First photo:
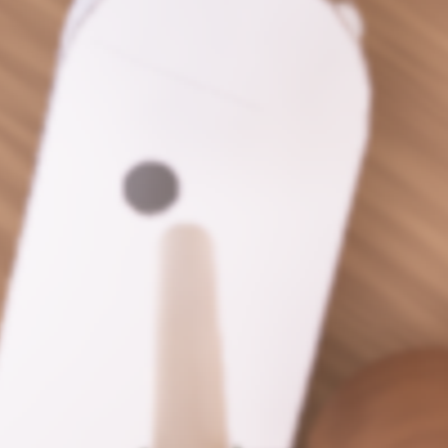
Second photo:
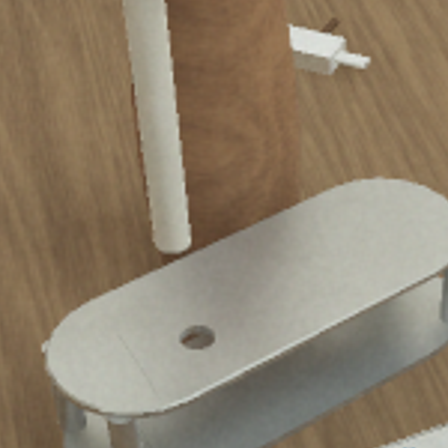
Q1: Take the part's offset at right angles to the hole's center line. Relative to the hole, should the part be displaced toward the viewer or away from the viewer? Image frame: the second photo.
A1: Toward the viewer
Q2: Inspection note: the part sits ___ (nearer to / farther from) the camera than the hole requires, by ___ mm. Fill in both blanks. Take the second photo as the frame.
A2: Farther from, 2.4 mm
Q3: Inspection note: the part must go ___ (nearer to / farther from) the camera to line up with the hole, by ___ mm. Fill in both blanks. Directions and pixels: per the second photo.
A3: Nearer to, 2.4 mm
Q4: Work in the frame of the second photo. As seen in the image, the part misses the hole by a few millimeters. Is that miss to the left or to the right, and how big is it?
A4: To the left, 2.3 mm
